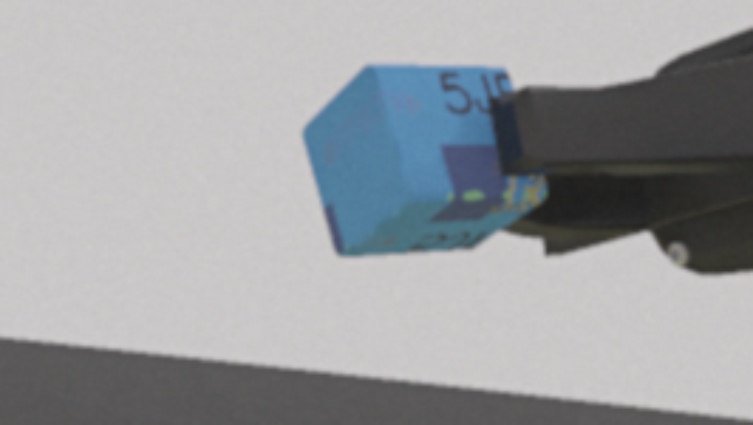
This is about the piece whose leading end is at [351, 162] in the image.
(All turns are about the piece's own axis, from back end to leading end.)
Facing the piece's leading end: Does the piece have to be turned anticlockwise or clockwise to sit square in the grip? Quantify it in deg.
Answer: 12 deg clockwise
